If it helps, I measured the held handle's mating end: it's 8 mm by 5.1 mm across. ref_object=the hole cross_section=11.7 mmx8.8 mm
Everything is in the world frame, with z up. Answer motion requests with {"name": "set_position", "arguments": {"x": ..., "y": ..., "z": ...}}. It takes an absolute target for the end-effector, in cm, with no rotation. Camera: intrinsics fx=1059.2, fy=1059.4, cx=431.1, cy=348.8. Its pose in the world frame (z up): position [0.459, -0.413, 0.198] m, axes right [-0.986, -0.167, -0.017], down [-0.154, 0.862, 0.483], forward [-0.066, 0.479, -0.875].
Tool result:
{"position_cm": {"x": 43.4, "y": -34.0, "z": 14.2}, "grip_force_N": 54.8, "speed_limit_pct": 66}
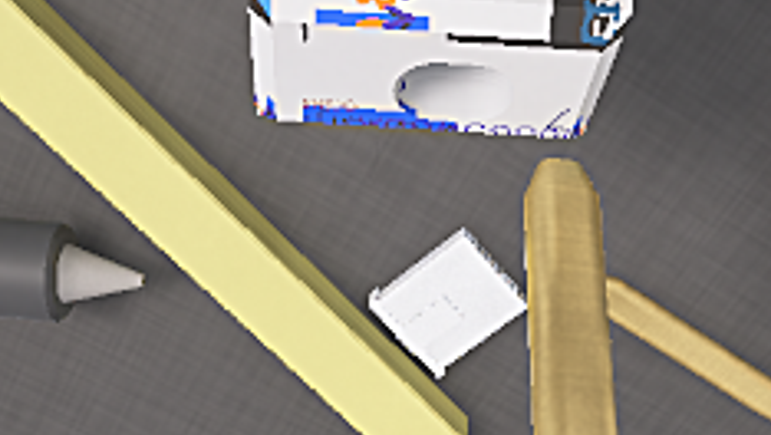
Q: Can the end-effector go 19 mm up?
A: {"name": "set_position", "arguments": {"x": 43.4, "y": -34.0, "z": 16.1}}
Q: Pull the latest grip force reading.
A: 54.8 N
